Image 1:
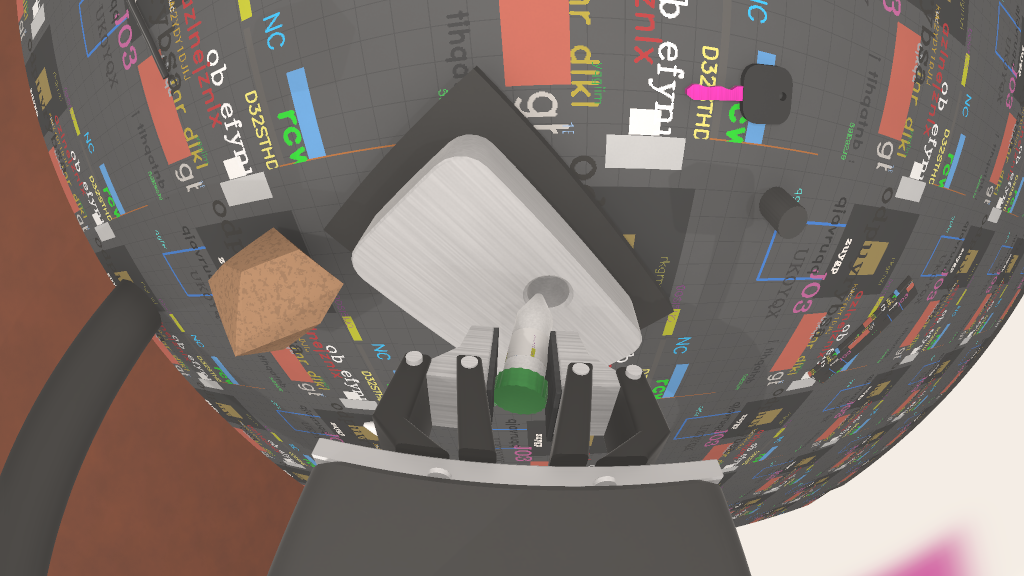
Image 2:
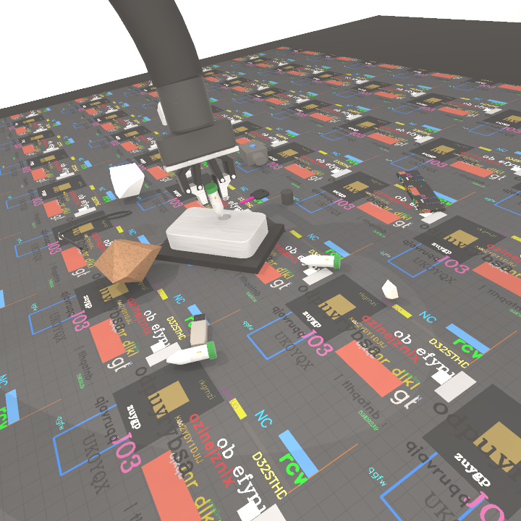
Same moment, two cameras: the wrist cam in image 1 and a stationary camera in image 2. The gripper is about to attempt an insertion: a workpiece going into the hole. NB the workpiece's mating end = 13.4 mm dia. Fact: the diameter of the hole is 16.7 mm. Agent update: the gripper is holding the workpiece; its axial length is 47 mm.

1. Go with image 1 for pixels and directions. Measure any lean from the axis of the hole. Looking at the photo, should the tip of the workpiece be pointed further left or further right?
It should be pointed further left.
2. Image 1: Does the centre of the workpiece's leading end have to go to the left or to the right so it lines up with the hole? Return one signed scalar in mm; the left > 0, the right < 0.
-3.6
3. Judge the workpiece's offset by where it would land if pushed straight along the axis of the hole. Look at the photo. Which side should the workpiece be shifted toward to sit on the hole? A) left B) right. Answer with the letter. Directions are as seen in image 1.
B
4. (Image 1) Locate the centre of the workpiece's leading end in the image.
(538,296)
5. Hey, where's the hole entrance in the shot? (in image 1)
(548,295)
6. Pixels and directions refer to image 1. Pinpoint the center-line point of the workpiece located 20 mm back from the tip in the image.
(531,335)
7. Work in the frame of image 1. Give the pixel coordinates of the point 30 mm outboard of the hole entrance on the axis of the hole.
(551,355)
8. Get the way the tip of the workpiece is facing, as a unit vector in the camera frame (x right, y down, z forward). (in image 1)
[0.18, -0.65, 0.74]
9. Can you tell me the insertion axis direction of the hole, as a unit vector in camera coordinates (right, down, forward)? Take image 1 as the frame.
[0.03, -0.65, 0.76]
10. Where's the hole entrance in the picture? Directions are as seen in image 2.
(224,216)
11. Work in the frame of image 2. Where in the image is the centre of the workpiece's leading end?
(221,216)
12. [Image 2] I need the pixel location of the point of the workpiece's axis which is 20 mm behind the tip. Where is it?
(216,203)
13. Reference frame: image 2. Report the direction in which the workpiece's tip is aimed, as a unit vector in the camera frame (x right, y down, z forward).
[0.25, 0.74, 0.63]
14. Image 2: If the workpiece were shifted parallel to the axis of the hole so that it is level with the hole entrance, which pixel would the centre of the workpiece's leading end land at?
(221,217)
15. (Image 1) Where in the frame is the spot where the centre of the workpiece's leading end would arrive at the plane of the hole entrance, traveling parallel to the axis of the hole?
(538,293)
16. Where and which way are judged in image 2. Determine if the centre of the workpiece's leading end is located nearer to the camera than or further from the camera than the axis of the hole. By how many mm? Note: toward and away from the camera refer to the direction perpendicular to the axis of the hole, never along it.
0.5 mm nearer
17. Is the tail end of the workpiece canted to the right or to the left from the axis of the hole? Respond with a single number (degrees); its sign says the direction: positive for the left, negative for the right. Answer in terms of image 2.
8
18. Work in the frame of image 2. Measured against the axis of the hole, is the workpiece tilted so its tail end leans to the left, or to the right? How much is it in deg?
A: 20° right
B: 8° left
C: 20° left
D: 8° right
B
